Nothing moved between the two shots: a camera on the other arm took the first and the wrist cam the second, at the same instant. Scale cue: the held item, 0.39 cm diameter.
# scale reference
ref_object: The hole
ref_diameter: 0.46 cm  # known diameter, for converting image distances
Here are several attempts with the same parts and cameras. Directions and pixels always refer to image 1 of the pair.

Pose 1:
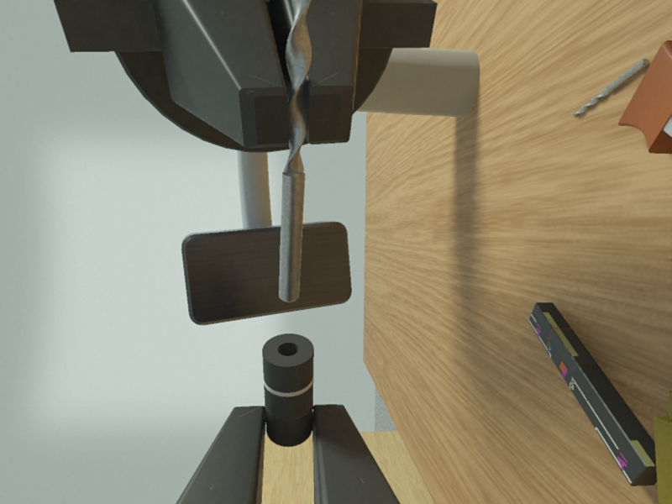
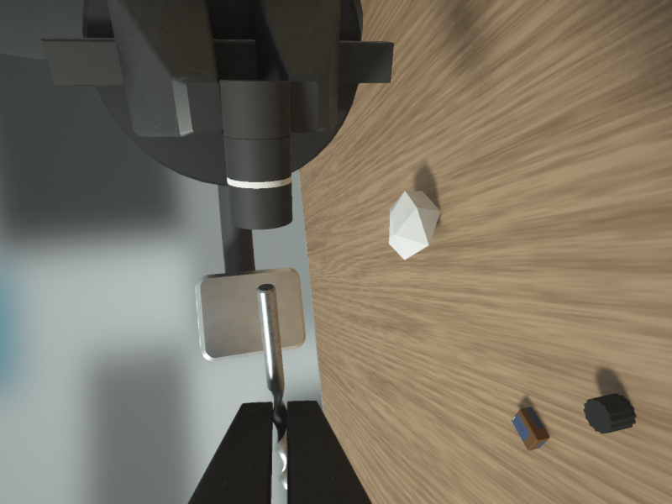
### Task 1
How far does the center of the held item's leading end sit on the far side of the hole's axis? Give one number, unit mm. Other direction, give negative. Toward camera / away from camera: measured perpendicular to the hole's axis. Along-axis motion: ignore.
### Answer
-3.2
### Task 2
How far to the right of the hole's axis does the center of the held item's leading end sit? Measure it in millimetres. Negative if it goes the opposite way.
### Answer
0.3
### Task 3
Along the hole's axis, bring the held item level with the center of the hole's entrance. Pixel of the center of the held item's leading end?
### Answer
(289, 358)
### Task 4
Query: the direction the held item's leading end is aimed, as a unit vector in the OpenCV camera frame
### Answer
[-0.08, 0.89, 0.45]

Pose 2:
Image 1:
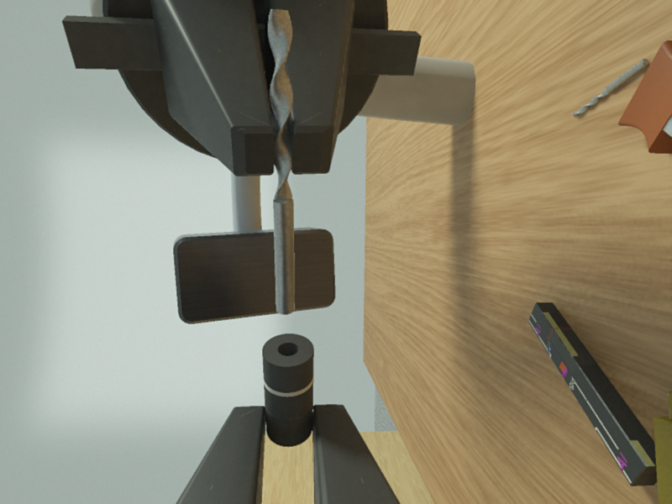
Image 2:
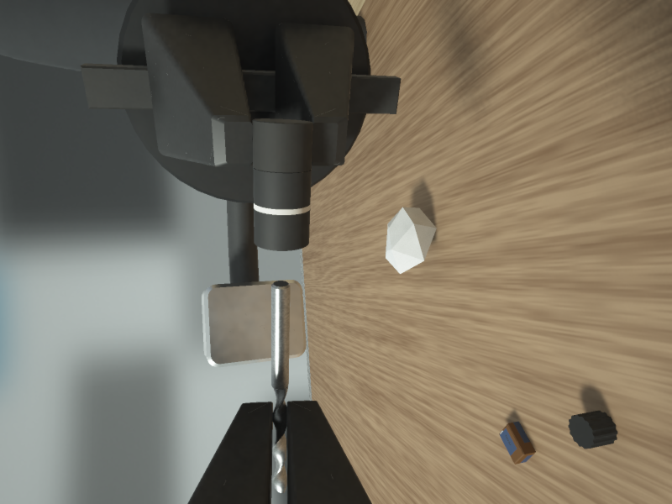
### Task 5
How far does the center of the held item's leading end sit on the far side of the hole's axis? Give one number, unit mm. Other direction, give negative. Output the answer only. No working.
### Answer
2.5
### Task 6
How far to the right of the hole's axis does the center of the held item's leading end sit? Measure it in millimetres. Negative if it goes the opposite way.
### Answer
-0.4
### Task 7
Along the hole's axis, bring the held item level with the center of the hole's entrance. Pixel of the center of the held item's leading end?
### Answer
(286, 342)
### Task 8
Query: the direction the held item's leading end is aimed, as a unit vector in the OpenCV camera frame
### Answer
[-0.04, 0.90, 0.44]

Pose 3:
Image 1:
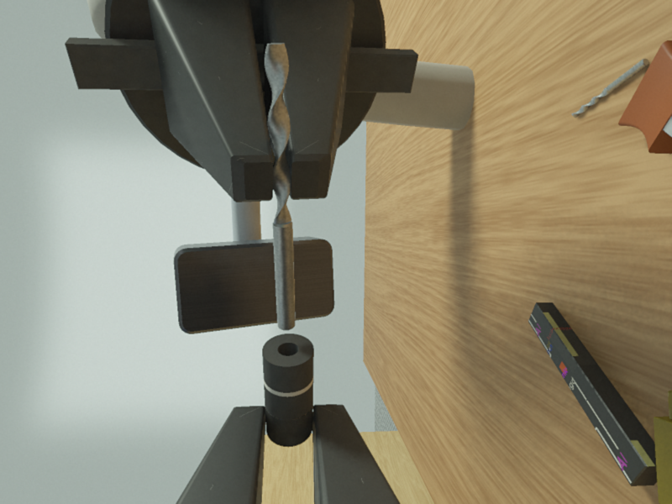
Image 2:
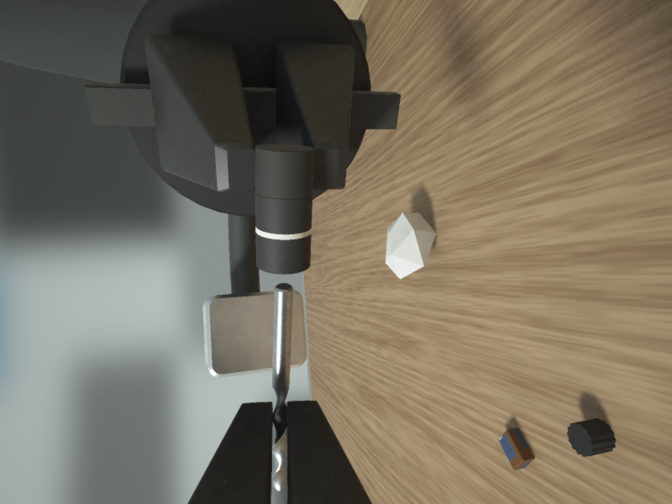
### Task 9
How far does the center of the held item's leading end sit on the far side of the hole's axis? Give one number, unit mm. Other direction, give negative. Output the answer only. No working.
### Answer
3.5
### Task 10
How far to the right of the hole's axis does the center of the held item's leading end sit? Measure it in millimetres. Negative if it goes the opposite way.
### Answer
-0.3
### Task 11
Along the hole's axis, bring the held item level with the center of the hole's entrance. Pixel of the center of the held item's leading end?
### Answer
(286, 339)
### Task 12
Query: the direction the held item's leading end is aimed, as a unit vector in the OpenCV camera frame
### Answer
[-0.02, 0.88, 0.47]

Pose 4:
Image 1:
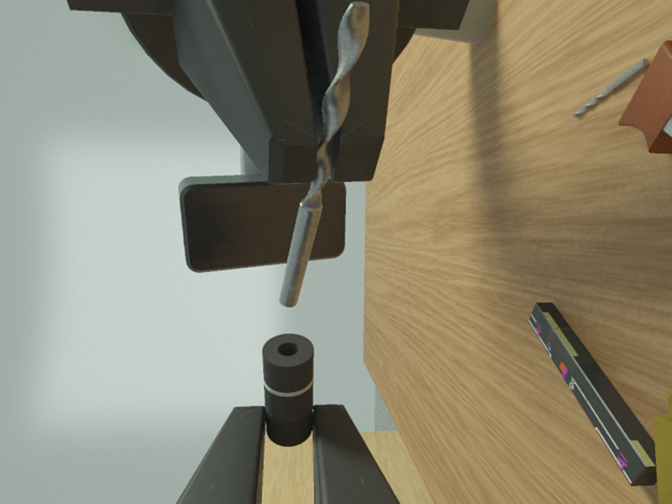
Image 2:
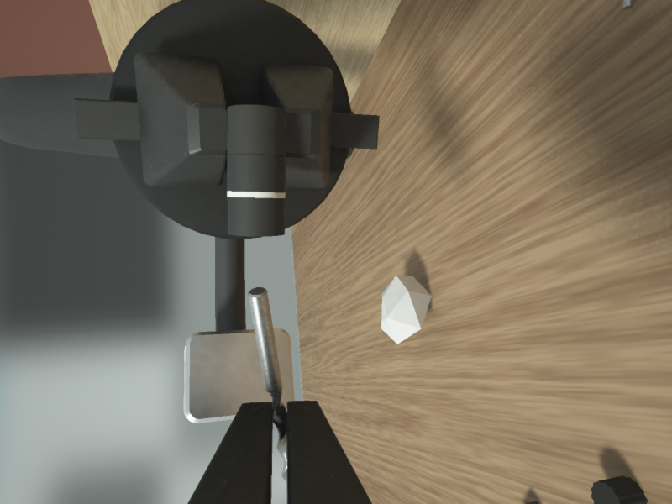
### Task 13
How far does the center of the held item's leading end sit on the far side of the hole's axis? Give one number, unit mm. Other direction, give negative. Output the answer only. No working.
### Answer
1.2
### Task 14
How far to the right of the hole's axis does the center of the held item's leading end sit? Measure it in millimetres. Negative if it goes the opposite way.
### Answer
0.1
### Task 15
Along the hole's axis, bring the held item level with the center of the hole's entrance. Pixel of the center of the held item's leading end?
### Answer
(288, 345)
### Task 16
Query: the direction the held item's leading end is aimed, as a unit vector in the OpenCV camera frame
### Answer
[-0.23, 0.74, 0.63]

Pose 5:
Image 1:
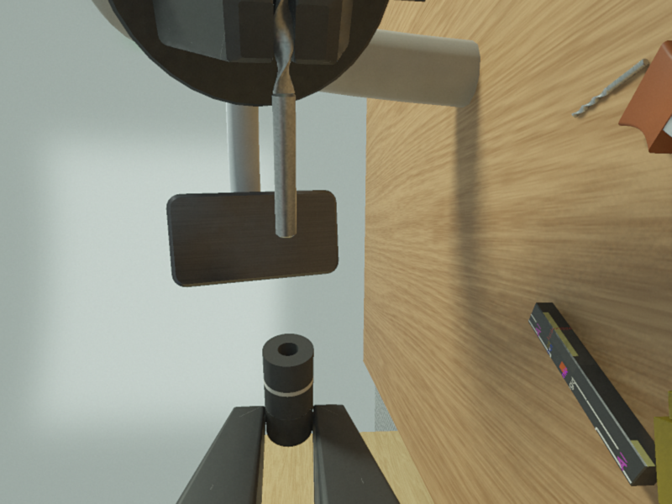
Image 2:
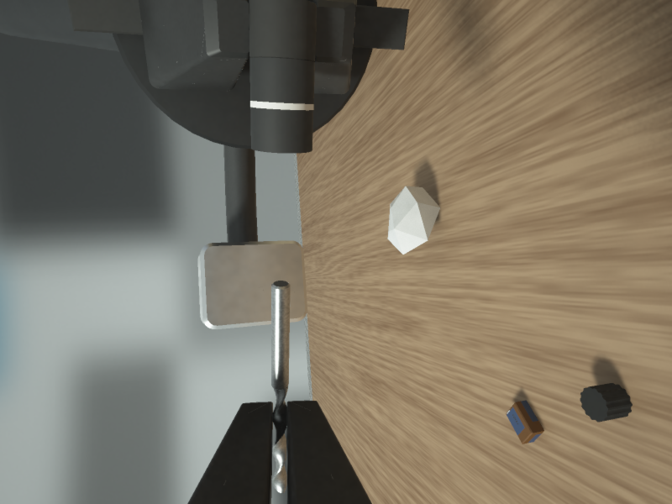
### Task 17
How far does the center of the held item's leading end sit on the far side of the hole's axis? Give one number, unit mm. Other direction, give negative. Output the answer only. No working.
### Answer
0.0
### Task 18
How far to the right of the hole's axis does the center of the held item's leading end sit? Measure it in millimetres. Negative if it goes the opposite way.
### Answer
0.0
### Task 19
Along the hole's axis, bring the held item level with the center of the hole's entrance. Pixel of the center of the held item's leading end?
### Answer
(288, 349)
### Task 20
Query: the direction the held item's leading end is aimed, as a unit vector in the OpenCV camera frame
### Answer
[-0.04, 0.90, 0.44]

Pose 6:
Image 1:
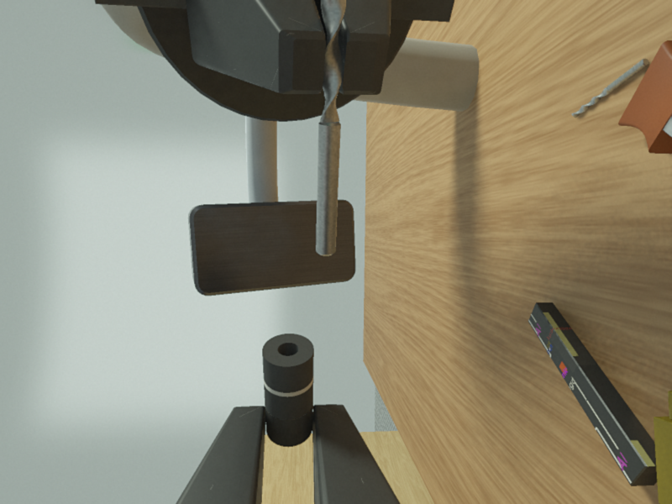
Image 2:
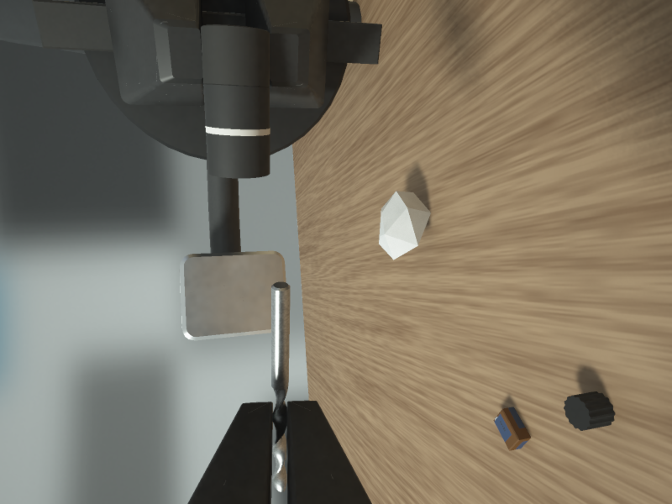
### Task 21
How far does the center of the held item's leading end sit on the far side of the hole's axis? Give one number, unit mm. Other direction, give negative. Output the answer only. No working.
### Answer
1.6
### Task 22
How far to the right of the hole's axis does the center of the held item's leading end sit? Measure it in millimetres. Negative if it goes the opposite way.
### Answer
7.7
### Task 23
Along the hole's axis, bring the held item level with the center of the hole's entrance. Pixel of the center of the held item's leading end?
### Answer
(323, 344)
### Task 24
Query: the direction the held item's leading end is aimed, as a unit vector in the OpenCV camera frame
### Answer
[-0.04, 0.89, 0.46]
